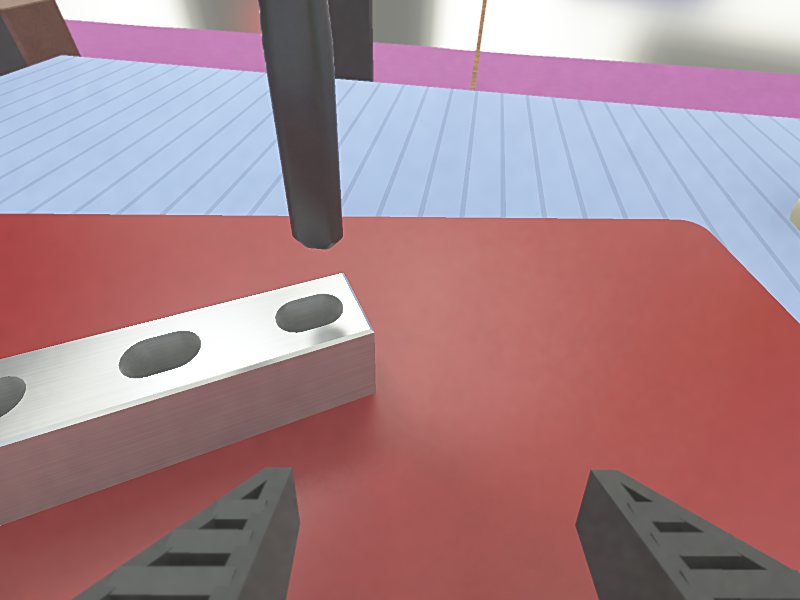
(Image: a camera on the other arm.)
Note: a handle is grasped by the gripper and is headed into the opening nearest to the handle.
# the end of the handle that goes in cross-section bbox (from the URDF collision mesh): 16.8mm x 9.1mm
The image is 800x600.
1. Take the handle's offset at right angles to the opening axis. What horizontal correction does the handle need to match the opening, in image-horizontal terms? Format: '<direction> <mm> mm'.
left 6.5 mm

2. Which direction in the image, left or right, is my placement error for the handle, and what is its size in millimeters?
Right, 6.5 mm

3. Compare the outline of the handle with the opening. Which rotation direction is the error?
Clockwise

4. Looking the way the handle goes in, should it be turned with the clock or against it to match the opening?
Against it

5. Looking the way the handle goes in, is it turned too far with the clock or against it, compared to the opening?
With it

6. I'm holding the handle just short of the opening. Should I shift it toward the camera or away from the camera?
I should shift it toward the camera.

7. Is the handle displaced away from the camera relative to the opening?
Yes
